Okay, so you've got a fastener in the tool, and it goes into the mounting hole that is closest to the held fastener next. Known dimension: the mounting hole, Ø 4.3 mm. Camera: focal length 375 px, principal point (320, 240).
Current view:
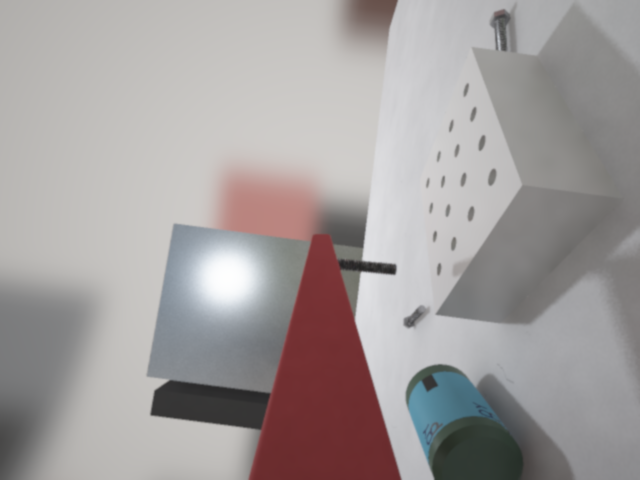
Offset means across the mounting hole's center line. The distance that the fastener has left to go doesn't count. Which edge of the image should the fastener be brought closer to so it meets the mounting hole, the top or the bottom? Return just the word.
top

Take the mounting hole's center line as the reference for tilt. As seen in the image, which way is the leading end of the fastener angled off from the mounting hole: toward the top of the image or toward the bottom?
top

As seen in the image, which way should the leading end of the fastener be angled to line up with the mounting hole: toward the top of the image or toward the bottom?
bottom

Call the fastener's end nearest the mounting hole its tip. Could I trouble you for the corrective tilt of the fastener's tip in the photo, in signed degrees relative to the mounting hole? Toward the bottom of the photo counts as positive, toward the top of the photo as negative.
+2°

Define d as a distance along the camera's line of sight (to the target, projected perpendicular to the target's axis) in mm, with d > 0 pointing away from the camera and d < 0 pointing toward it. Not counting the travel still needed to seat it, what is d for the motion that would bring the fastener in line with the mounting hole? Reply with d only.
2.1
